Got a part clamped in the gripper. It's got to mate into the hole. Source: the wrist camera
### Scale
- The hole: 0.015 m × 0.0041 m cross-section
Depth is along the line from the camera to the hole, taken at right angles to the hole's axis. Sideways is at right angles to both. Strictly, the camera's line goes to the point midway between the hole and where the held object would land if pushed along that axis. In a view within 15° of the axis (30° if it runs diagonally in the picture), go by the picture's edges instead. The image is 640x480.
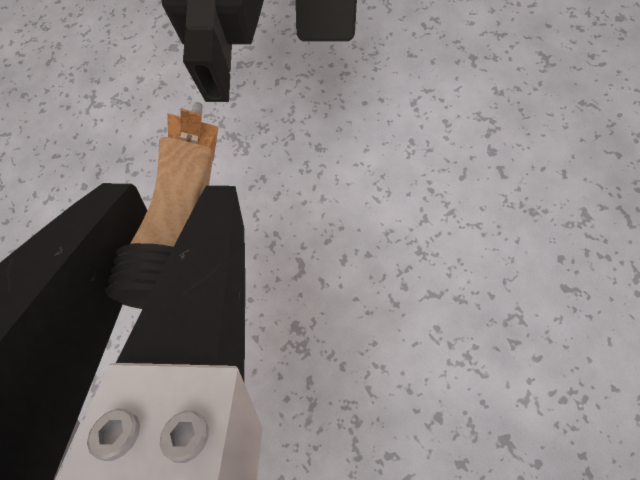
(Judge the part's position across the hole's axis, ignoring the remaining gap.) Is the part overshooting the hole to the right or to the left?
left
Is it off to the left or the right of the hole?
left
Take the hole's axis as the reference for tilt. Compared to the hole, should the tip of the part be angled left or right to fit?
Left.
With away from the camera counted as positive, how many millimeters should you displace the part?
-5.1 mm
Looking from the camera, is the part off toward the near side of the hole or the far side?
Far side
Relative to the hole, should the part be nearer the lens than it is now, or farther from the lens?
Nearer
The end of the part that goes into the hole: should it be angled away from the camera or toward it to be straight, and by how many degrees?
Toward the camera, 13°
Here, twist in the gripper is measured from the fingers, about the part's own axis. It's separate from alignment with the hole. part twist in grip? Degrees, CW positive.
+20°
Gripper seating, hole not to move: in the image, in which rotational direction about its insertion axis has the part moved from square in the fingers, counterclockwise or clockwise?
Clockwise
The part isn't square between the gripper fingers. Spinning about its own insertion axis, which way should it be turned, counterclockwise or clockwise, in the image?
counterclockwise
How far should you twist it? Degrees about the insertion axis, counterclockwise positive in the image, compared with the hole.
+20
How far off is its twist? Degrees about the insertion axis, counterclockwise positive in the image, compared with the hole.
-20
